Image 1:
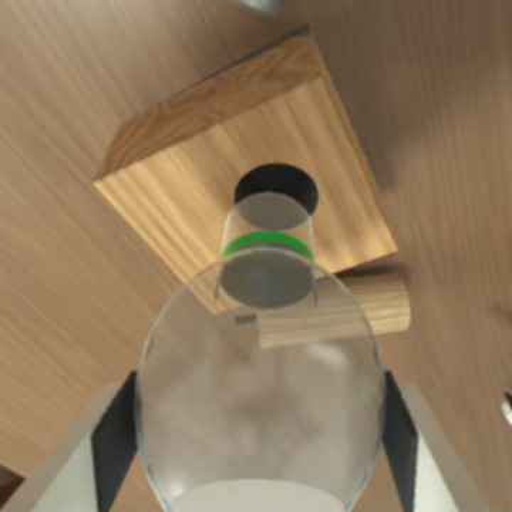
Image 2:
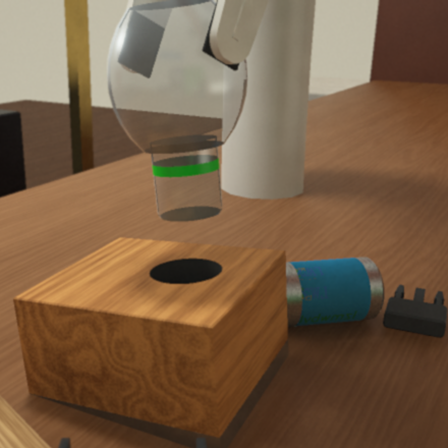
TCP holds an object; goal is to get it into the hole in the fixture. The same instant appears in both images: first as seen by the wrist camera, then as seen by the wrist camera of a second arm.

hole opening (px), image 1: (276, 198)
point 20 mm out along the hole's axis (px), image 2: (182, 225)

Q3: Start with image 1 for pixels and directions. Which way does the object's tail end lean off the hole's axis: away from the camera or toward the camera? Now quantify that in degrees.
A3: 0 degrees

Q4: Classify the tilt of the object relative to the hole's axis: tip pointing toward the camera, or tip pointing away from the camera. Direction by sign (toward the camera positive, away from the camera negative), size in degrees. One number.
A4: 0
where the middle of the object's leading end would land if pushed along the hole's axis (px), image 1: (268, 183)
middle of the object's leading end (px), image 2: (190, 213)
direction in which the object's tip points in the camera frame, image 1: [0.00, -0.64, 0.77]
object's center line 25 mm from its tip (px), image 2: (184, 155)
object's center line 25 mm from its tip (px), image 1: (266, 283)
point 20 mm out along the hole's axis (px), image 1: (277, 234)
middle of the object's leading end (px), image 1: (269, 225)
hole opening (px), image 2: (185, 270)
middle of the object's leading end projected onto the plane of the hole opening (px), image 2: (194, 264)

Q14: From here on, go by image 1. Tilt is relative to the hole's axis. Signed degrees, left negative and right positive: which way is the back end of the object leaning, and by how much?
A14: -2°

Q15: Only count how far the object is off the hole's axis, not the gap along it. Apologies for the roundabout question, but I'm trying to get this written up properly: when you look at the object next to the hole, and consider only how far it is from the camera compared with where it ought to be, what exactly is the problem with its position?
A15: It's too close to the camera

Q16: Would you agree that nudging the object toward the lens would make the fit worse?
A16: Yes

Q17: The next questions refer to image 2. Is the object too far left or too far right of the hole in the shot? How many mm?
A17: Right, 4 mm

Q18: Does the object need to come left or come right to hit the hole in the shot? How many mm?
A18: Left, 4 mm
